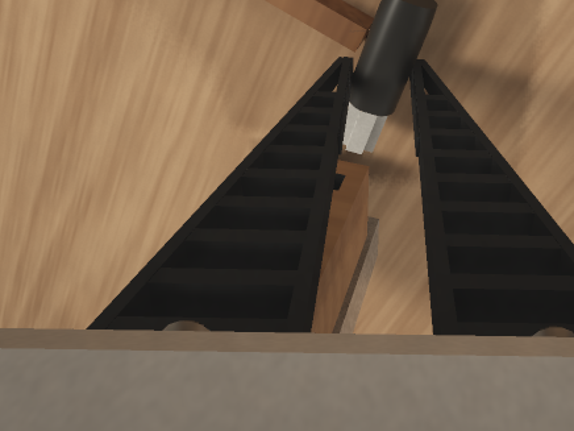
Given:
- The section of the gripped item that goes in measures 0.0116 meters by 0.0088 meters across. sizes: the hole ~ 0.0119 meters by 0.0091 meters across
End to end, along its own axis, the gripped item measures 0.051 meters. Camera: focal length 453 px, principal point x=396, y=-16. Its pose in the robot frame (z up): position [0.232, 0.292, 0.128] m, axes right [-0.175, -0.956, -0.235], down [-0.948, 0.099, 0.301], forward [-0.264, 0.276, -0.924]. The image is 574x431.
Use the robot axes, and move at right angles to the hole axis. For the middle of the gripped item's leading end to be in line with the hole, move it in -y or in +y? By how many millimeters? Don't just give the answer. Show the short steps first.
Move right ≈ -9.5 mm, along [-0.21, -0.91, -0.35]
Move away from the camera ≈ 0.2 mm, along [0.08, 0.34, -0.94]
y: -9.5 × -0.91 + 0.2 × 0.34 = 8.7 mm
Answer: +y, 8.7 mm
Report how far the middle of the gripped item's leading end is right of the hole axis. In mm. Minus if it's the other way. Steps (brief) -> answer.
Leading end at x=354, y=140, hole at x=324, y=179
Gap along the axis ≈ 14.2 mm
Pushed straight in, it lands at x=354, y=177
Its miss has a component of 29.9 px right
Scale that way ≈ 3.16 px/mm
Offset = 29.9 / 3.16 = 9.5 mm
Answer: 9.5
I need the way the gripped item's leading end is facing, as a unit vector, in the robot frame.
[-0.87, 0.50, 0.05]
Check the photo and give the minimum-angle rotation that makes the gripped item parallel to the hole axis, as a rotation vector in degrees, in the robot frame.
[-1, -3, 17]
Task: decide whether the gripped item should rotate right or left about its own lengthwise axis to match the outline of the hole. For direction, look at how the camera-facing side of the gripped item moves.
Left
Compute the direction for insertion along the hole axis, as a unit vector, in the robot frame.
[-0.98, 0.22, 0.00]
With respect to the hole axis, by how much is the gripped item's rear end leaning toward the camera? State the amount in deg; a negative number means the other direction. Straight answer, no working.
3
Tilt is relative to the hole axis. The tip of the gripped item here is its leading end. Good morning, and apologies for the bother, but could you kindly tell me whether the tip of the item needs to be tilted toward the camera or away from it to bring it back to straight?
Toward
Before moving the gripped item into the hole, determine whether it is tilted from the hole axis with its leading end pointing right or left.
Left
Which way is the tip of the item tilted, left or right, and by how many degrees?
Left, 17 degrees
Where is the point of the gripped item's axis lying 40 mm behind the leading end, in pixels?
x=398, y=30
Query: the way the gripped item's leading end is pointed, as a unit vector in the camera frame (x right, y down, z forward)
[-0.34, 0.89, 0.32]
